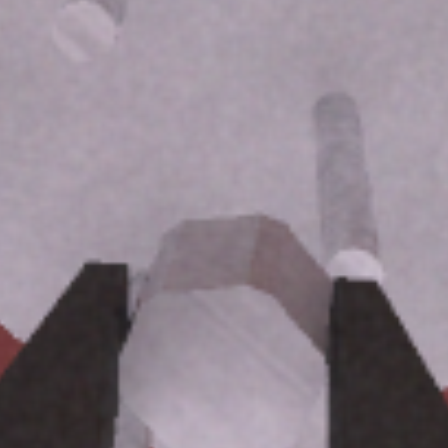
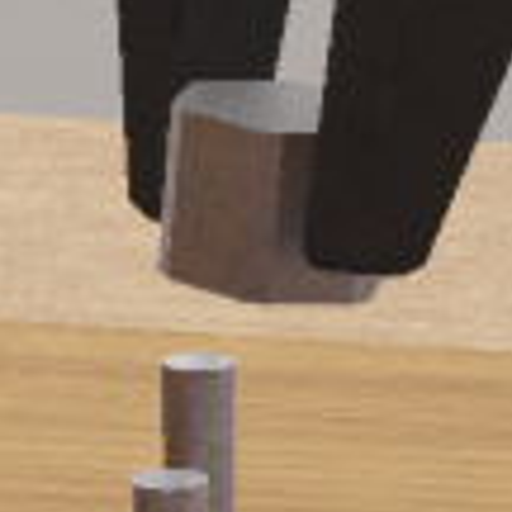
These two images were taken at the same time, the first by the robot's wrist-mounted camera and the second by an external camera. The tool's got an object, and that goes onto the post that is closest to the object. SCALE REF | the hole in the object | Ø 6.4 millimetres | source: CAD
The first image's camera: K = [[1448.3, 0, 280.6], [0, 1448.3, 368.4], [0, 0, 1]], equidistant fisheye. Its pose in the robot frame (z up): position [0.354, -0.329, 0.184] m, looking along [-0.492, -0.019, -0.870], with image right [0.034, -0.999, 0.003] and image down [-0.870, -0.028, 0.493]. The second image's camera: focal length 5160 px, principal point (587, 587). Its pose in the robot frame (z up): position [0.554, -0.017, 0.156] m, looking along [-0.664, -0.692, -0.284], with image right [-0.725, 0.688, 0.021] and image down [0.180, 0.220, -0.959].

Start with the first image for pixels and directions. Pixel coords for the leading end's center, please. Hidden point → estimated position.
(236, 297)
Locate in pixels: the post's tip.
(353, 275)
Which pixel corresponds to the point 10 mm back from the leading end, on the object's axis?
(224, 352)
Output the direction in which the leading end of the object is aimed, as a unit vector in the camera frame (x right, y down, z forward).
[0.08, -0.53, 0.84]
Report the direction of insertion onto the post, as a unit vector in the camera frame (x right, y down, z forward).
[0.00, -0.49, 0.87]
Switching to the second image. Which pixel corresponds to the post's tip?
(199, 361)
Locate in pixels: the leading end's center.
(272, 276)
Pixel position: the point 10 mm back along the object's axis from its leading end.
(284, 156)
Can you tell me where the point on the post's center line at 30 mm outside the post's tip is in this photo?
(198, 2)
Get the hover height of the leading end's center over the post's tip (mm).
10 mm
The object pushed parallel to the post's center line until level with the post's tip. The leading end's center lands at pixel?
(271, 392)
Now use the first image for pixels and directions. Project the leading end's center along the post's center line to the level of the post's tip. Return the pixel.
(239, 254)
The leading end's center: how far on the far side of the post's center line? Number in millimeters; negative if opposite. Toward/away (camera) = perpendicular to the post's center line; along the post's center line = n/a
-3
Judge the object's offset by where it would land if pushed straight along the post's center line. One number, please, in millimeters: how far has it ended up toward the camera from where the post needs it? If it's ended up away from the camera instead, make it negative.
+3 mm
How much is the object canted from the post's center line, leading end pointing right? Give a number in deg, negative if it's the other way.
4.8
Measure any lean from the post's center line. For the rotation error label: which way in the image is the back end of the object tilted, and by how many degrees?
Left, 4.8°
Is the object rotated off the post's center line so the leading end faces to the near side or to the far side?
Near side
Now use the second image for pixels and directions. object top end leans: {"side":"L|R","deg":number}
{"side":"R","deg":5.1}
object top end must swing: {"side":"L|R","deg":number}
{"side":"L","deg":5.1}
